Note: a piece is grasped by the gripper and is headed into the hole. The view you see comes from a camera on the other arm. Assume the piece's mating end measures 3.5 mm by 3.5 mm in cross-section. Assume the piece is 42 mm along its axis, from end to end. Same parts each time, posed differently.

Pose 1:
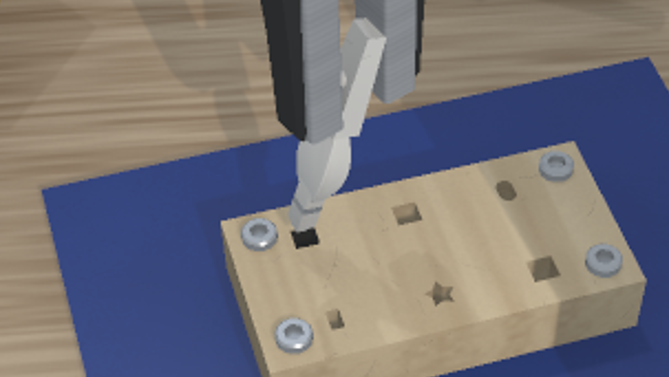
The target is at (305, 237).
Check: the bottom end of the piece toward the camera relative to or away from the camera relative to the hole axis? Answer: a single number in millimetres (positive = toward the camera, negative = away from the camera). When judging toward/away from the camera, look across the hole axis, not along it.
+1.4

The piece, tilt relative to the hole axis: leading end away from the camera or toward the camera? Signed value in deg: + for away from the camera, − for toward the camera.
-4

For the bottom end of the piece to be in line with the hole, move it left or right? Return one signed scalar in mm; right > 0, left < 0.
+1.0

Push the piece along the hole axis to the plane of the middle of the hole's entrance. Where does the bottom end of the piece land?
(299, 244)

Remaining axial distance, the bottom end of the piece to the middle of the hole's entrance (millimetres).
4.0 mm

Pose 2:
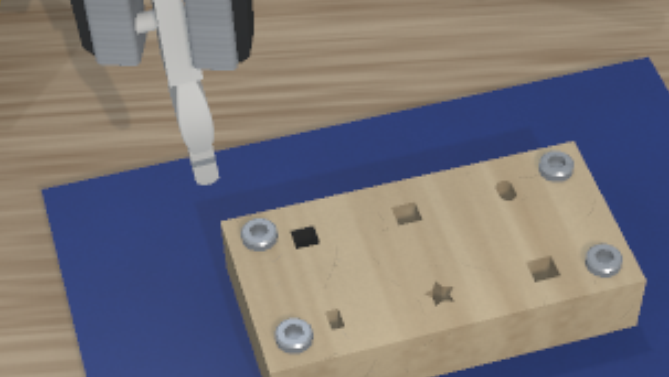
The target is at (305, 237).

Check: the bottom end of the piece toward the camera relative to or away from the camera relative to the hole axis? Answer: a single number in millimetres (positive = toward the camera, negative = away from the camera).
+8.8

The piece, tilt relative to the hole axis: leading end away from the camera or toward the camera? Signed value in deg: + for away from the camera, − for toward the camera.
+1

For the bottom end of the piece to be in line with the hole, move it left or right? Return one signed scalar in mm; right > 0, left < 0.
+14.6

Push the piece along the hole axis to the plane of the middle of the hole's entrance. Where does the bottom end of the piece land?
(222, 285)

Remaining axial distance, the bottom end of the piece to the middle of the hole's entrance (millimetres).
25.5 mm
